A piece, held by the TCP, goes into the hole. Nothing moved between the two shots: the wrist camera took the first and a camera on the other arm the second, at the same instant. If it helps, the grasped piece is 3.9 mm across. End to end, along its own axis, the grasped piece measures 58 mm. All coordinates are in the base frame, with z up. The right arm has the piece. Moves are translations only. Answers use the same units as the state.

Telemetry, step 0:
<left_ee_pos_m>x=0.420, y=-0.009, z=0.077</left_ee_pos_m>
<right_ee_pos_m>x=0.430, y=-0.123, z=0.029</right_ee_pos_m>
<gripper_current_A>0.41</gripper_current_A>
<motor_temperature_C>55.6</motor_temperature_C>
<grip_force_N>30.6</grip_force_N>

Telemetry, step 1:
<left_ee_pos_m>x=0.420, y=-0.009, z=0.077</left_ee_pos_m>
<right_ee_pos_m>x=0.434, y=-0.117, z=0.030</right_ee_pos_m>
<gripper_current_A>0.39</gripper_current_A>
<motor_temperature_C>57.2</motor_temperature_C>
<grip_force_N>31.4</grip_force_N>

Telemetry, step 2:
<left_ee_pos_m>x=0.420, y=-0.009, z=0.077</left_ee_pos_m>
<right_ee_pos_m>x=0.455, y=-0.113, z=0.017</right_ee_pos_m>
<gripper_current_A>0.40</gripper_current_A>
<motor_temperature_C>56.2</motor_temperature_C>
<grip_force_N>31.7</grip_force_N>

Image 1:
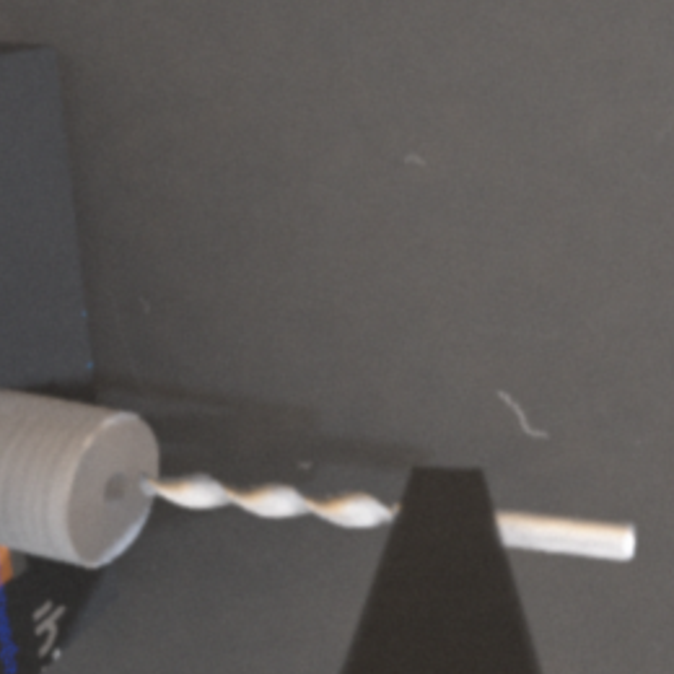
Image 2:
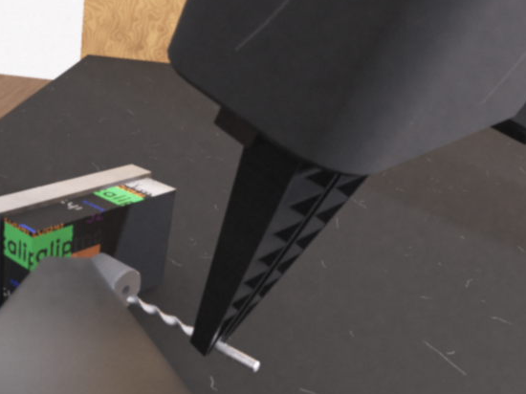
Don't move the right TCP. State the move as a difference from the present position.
x=0.000, y=0.000, z=0.000
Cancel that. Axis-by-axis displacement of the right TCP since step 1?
x=0.021, y=0.004, z=-0.013
